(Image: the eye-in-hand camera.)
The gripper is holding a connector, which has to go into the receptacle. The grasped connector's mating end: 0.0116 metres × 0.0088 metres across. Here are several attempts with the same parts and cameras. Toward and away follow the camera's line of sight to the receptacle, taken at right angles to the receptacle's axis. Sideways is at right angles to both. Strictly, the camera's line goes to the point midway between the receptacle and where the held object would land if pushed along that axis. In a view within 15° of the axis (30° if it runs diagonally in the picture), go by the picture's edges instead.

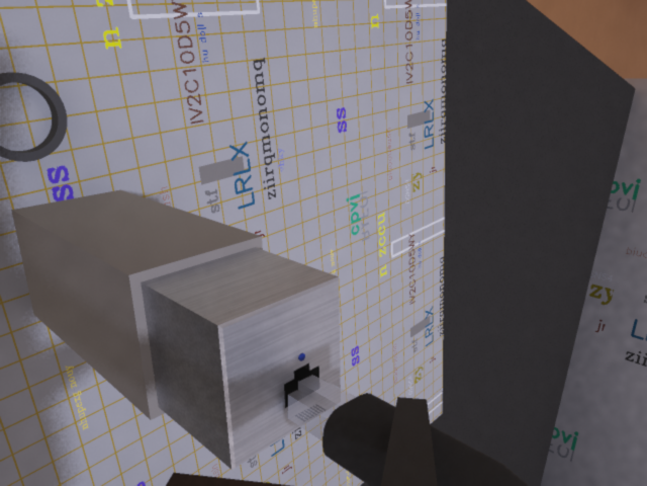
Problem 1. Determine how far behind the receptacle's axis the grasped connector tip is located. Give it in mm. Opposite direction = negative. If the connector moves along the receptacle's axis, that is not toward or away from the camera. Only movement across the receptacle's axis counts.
+1
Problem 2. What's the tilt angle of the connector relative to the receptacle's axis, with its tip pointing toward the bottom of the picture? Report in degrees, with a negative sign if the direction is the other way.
0

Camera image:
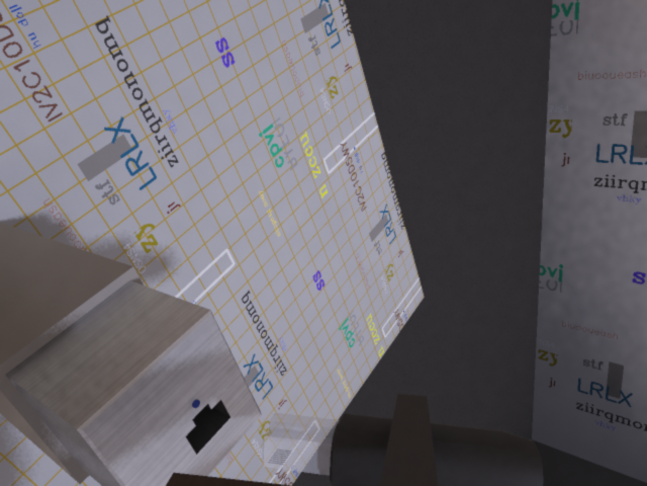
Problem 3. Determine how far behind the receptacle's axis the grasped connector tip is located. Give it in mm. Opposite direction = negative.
0
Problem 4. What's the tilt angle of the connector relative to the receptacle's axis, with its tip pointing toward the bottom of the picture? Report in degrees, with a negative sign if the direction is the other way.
+20

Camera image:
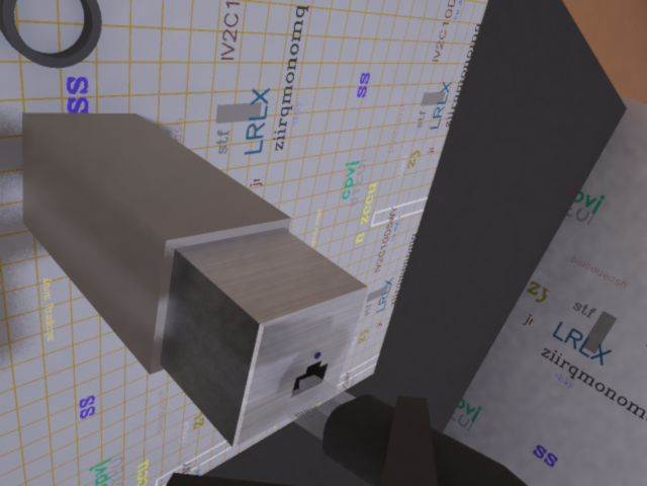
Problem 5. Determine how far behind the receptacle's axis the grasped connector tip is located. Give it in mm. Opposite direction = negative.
-4
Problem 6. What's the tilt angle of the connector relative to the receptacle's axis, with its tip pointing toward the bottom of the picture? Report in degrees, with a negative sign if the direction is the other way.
+10

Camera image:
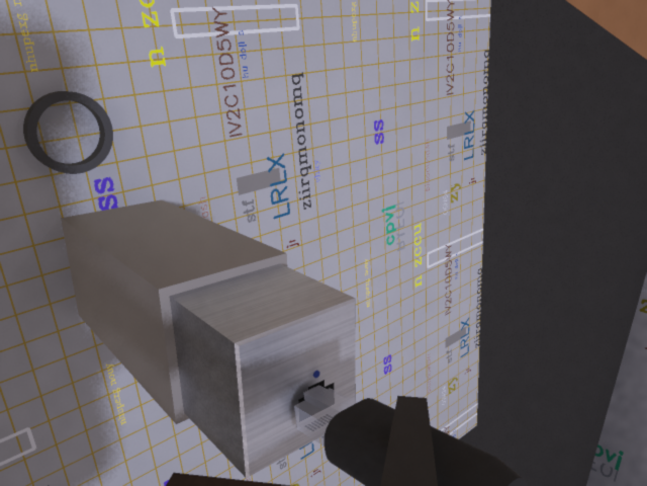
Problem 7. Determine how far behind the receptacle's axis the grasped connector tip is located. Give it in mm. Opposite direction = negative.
-2
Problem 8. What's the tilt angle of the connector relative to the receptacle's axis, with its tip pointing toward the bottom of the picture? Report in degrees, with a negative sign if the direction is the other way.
+5

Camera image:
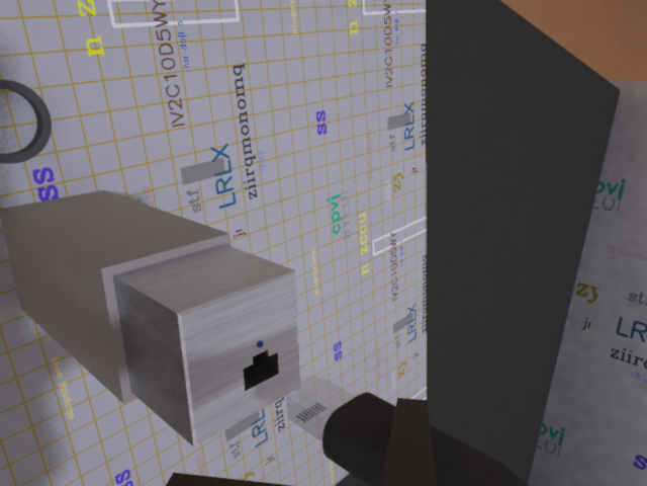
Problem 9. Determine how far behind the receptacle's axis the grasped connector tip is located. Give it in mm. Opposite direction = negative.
0
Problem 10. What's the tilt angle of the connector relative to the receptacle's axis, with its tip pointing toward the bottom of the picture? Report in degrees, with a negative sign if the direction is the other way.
0

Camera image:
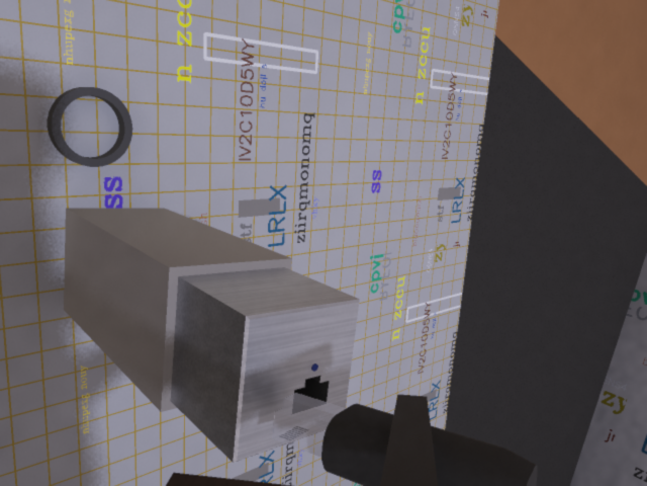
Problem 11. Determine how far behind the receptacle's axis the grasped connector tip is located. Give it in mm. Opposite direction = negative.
-10
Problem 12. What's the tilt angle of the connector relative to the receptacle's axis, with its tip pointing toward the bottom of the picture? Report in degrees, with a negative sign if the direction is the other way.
+15

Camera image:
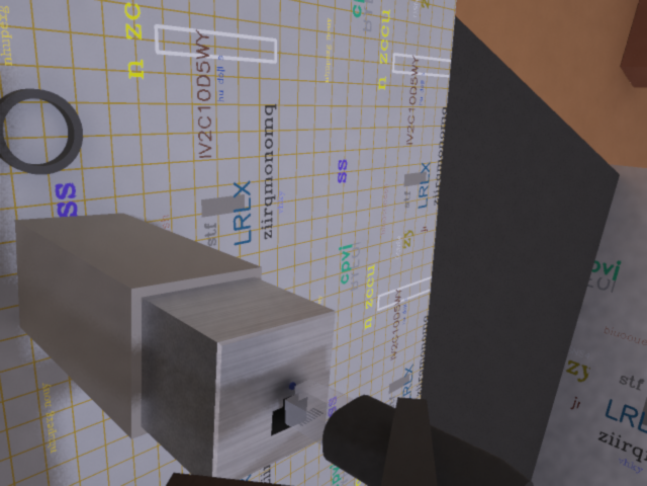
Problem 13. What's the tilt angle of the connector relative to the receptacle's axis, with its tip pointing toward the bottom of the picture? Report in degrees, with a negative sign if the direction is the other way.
+2
